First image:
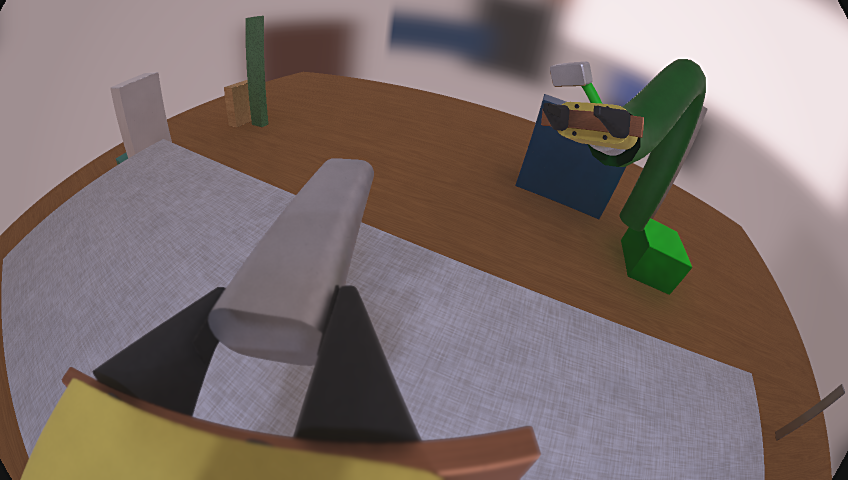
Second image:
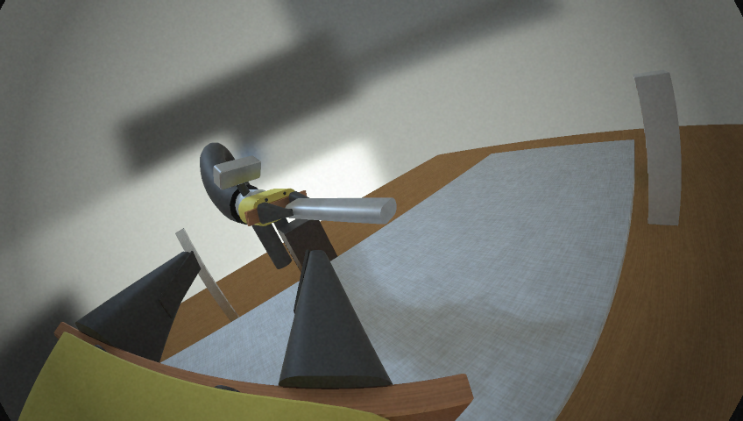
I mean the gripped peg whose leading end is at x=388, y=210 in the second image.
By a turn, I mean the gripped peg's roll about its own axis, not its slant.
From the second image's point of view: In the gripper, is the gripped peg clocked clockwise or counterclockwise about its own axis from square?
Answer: Counterclockwise
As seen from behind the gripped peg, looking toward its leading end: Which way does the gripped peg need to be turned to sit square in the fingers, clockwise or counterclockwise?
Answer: Counterclockwise
